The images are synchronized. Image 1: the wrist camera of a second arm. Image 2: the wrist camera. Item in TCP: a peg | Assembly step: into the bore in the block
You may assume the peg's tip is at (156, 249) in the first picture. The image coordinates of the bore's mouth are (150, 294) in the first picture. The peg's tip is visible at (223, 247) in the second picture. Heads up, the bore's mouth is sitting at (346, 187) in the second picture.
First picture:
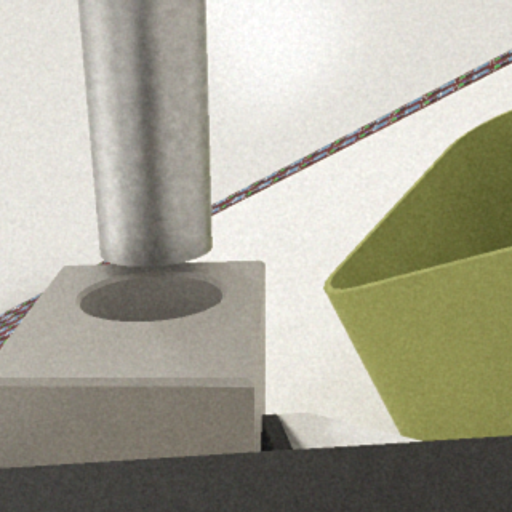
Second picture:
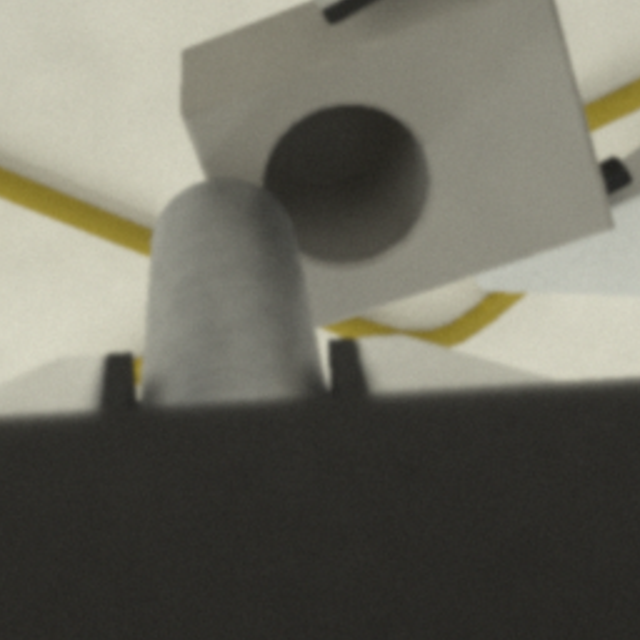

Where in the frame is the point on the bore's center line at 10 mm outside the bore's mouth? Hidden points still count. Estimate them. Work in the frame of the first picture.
(145, 216)

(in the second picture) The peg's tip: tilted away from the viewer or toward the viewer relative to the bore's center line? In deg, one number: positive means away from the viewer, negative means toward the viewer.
0

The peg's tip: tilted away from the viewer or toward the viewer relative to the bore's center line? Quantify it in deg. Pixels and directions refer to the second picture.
0°

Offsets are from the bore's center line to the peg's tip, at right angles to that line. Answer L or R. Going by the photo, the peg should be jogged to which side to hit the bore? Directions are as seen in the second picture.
R

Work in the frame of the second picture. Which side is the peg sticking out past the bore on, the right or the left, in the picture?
left

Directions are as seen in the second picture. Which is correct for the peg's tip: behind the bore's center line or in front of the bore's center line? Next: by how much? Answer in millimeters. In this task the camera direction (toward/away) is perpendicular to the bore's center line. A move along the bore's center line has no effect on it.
behind, 3.4 mm

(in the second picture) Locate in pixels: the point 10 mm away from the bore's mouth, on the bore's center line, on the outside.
(356, 216)

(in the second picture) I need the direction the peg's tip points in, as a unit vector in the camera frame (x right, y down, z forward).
[0.04, -0.41, 0.91]

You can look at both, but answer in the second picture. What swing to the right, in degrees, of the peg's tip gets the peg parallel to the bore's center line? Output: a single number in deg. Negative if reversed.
0

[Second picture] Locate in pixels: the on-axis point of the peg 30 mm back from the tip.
(230, 360)

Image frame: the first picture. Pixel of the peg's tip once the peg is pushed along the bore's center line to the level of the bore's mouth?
(156, 260)

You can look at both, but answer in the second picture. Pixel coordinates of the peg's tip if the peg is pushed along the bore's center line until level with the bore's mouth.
(223, 242)

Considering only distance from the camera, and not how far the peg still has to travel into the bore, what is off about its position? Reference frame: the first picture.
It is too far from the camera
